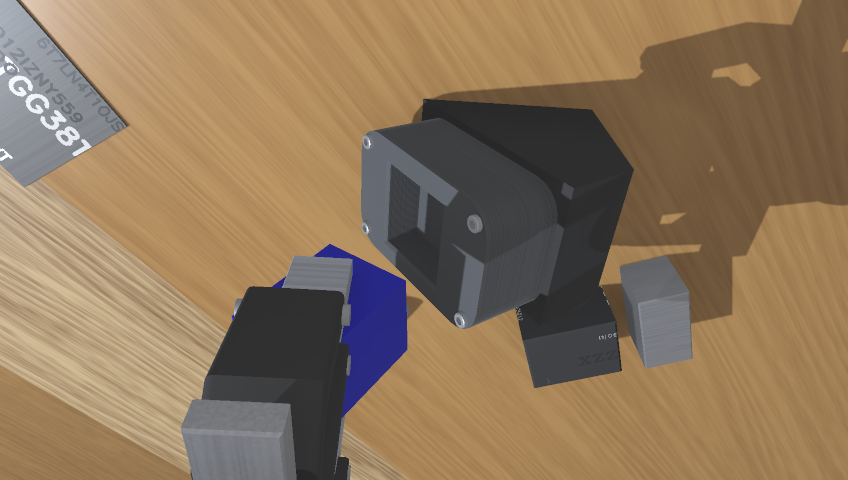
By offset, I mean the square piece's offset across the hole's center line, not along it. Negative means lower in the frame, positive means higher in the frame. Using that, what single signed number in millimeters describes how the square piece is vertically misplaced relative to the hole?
-17.7 mm

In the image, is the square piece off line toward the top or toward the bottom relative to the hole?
Toward the bottom

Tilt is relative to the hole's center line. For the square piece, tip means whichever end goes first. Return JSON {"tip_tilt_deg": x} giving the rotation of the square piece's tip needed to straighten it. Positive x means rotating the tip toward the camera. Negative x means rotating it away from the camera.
{"tip_tilt_deg": 12}

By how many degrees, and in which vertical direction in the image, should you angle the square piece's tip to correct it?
18° down
